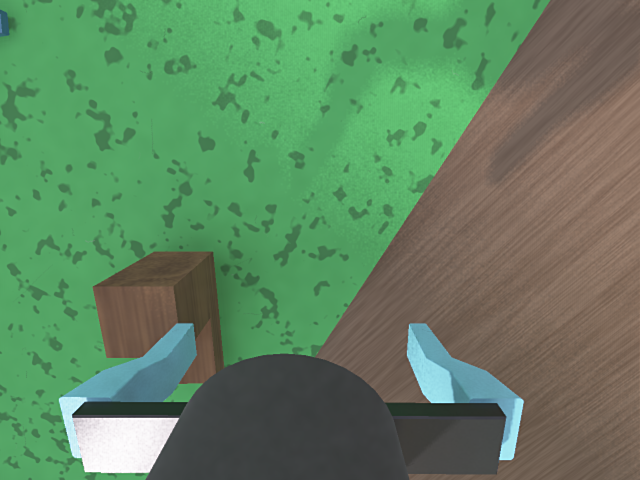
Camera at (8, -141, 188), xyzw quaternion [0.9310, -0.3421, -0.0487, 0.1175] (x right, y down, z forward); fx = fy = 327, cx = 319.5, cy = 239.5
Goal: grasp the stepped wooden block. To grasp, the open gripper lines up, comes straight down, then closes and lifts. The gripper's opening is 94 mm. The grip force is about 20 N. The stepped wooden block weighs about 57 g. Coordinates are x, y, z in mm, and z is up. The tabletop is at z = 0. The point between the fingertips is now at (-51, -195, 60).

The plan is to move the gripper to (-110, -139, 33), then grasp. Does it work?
Yes

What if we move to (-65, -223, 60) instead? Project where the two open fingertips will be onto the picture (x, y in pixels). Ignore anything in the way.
(217, 397) and (419, 398)

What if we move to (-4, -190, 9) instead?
(280, 237) and (447, 237)
